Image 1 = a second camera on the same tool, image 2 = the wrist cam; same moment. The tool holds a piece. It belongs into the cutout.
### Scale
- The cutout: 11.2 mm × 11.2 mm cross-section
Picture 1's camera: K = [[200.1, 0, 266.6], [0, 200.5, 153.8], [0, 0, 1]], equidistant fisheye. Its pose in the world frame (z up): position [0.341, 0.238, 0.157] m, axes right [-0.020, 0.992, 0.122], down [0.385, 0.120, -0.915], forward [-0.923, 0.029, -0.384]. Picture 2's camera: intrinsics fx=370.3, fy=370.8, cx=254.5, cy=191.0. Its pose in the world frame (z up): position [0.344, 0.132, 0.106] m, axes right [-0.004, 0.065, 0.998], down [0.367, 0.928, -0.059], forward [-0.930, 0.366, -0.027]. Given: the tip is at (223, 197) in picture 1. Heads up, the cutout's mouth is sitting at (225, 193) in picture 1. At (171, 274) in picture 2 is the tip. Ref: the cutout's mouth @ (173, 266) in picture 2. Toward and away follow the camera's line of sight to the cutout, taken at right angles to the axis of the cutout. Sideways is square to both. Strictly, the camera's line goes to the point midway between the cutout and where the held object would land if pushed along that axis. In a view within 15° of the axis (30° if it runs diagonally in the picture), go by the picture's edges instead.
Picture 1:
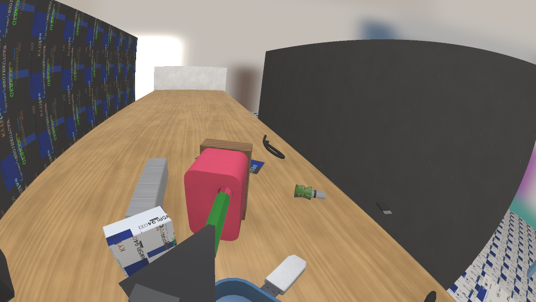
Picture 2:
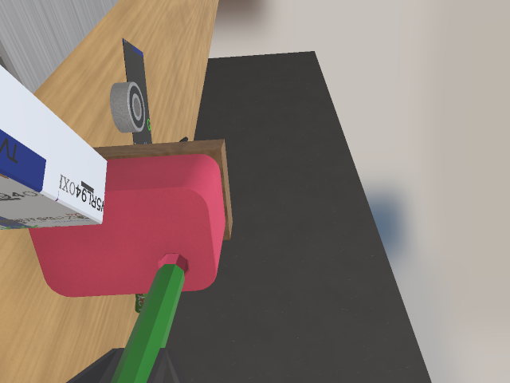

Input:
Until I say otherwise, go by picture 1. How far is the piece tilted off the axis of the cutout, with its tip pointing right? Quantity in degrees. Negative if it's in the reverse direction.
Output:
-1
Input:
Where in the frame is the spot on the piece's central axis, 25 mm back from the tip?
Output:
(216, 219)
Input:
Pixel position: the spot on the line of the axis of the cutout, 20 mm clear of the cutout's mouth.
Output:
(219, 209)
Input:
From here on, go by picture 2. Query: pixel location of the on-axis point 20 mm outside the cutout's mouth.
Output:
(162, 297)
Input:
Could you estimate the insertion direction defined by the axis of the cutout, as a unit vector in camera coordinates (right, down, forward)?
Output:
[0.00, -0.37, 0.93]
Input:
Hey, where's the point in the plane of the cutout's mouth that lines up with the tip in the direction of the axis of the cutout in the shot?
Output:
(174, 266)
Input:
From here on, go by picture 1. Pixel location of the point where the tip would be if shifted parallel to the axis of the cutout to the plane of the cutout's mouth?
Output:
(225, 193)
